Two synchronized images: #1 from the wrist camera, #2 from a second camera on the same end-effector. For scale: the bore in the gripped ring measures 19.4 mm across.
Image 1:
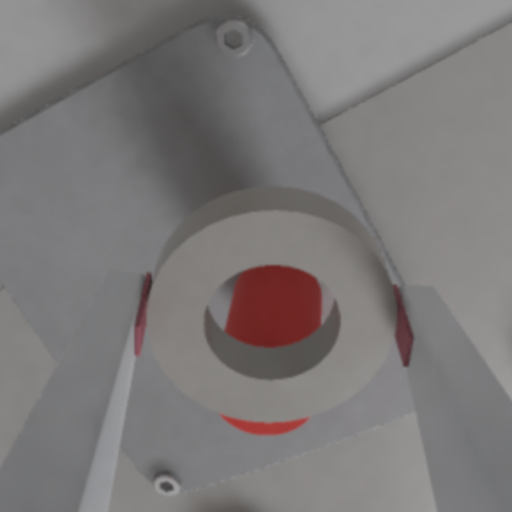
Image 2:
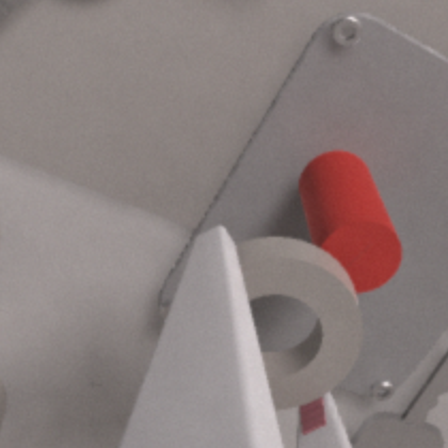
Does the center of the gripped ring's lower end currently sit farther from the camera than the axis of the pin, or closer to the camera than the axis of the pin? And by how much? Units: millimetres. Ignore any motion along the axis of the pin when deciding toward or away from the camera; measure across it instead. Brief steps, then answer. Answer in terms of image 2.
Image 2: leading end at [272, 313], pin at [360, 258]
Image 1: leading end at [270, 294], pin at [264, 394]
Let g be the gap along the axis, d the offset away from image 2's camera, and s the offset to the right in image 2
s ≈ -20.5 mm
In image 2 it looks 4.8 mm out along the axis: 0.58 g + 0.81 d + 0.09 s = 4.8
In image 1 it looks -15.1 mm out along the axis: 0.6 g - 0.18 d + 0.78 s = -15.1
Solving: g = 3.2 mm, d = 5.9 mm
Answer: 5.9 mm farther
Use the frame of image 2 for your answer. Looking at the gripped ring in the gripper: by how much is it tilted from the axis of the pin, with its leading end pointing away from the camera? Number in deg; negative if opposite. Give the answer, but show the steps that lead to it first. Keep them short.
If it were straight, the gripped ring would be seen about 38° from end-on
It's seen about 32° from end-on
Its tail end leans 38 - 32 = 6° closer to the camera, so its leading end points farther from the camera
Answer: 6
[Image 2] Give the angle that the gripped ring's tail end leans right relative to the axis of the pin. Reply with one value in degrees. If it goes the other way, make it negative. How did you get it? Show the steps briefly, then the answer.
Leading end at [272, 313]
10 mm back along its center line: [274, 340]
If it were straight, that would be at [276, 344]
The difference has a component of 1.5 px left
At about 5.14 px/mm, that's 1.5 / 5.14 = 0.3 mm
Its tail end leans asin(0.3 / 10) = 2° that way, so its leading end points right
Answer: -2
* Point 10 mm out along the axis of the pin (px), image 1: [258, 432]
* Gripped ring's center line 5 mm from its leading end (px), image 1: [271, 311]
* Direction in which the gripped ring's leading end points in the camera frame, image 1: [0.02, -0.30, 0.95]
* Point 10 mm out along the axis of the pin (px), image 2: [370, 286]
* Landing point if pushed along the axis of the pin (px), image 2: [270, 303]
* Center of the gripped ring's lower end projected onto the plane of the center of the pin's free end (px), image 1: [272, 284]
